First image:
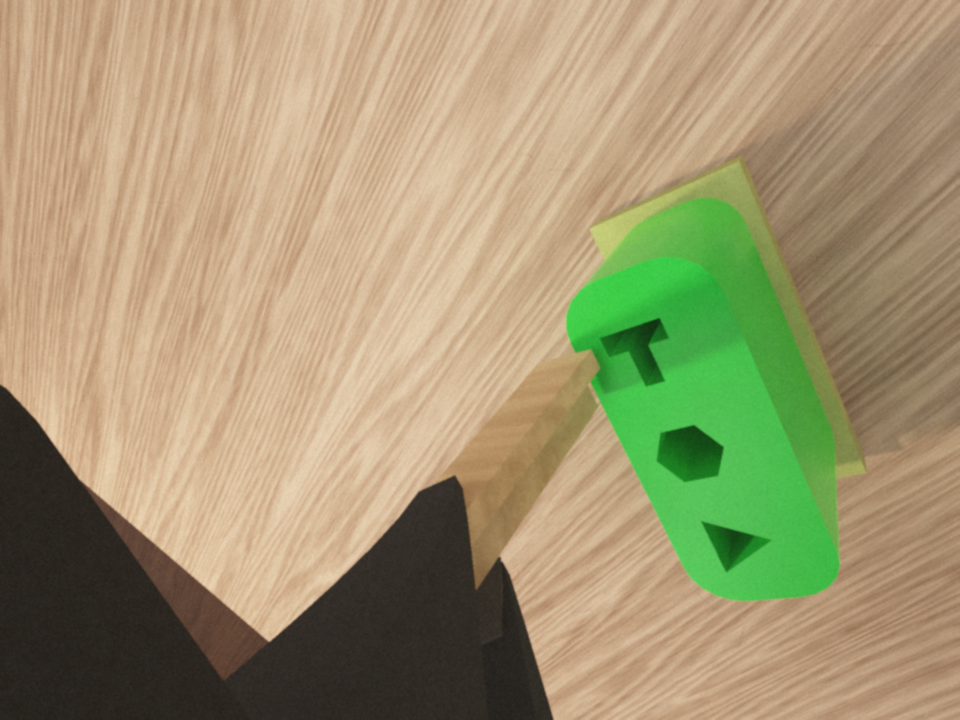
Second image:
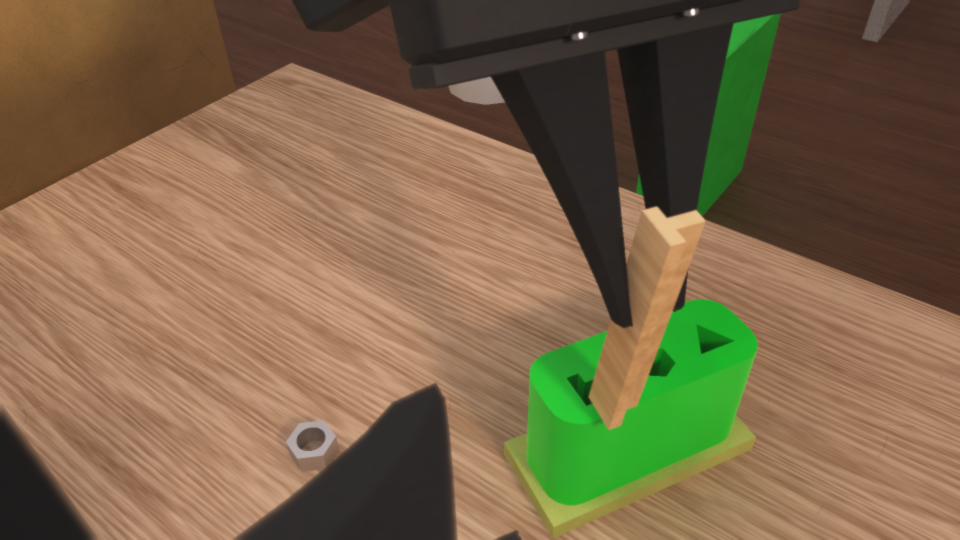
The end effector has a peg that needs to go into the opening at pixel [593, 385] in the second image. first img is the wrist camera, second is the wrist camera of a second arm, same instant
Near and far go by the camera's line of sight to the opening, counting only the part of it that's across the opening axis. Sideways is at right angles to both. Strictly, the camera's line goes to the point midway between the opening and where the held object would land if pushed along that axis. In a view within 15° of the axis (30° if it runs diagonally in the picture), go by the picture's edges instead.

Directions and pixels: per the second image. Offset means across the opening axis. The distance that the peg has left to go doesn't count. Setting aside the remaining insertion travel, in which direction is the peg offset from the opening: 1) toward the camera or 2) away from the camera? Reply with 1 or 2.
1
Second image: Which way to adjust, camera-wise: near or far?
Far.
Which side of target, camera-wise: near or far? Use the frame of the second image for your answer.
Near.
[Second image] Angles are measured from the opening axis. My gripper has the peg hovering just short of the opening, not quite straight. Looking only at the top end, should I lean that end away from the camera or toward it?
Away from the camera.
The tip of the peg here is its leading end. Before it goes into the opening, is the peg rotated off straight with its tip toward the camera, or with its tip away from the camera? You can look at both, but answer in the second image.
It's rotated with its tip away from the camera.
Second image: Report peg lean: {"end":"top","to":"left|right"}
{"end":"top","to":"right"}
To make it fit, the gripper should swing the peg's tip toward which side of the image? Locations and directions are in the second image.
Right
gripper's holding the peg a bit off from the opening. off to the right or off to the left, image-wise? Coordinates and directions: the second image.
to the right
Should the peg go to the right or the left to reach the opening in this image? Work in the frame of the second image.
The left
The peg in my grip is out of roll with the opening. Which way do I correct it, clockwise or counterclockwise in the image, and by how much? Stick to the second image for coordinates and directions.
Counterclockwise, by 1.7°.
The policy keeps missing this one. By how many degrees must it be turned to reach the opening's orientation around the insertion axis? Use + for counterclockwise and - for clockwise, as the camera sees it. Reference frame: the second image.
1.7°
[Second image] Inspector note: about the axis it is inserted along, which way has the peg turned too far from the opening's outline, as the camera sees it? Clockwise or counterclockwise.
clockwise
